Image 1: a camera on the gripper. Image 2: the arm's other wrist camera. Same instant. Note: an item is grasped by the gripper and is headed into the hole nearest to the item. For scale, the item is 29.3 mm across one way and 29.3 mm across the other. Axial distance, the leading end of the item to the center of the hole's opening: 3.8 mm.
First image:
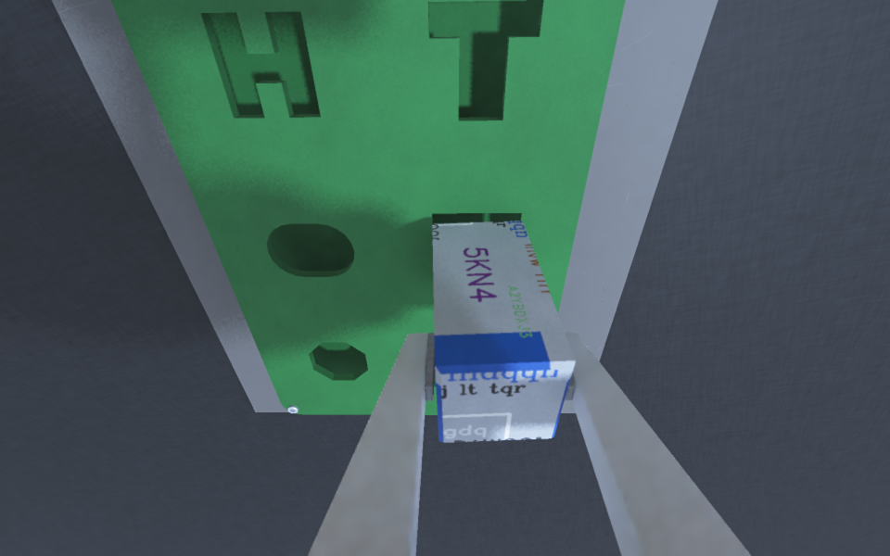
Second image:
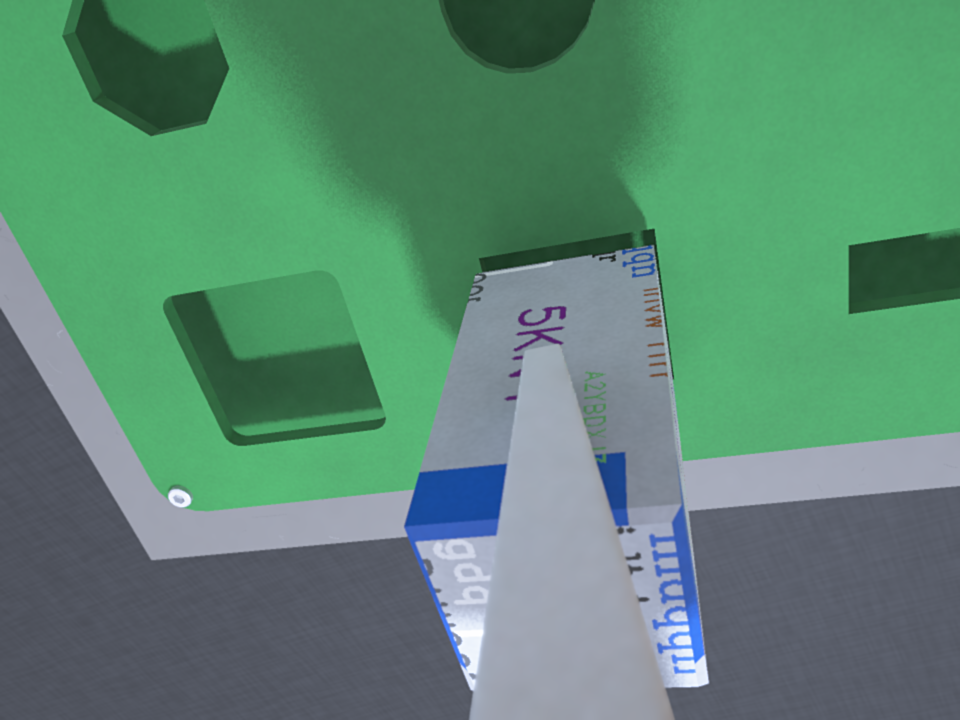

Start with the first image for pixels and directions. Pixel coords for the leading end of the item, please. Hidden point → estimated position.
(475, 257)

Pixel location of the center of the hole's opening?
(475, 250)

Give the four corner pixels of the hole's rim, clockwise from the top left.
(432, 213), (521, 212), (513, 283), (434, 284)

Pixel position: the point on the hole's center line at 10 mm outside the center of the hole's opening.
(476, 267)

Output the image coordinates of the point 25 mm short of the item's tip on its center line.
(483, 305)

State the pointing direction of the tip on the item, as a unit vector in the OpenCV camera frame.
[-0.03, -0.61, 0.79]

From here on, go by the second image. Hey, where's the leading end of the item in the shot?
(578, 331)

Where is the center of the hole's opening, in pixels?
(579, 320)

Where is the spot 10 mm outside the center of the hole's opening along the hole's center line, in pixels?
(578, 349)

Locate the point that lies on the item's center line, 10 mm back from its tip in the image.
(576, 363)

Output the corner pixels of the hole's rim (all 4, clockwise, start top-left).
(478, 258), (654, 228), (674, 379), (514, 399)

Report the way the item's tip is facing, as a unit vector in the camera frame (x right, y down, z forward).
[0.14, -0.56, 0.82]

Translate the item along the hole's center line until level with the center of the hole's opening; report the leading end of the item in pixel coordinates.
(578, 320)

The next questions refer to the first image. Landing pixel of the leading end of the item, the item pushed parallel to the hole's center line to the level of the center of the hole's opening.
(475, 251)

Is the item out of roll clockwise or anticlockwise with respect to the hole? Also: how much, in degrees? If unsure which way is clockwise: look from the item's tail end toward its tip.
Anticlockwise, 1°

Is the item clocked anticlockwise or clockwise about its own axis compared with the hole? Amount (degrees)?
Anticlockwise, 1°

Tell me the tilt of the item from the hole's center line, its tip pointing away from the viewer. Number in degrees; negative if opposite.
-2

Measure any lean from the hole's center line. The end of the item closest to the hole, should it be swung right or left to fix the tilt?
It should be swung right.

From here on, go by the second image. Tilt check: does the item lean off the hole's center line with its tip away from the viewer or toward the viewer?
Toward

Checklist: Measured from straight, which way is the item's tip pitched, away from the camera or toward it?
The tip is pitched 3° toward the camera.
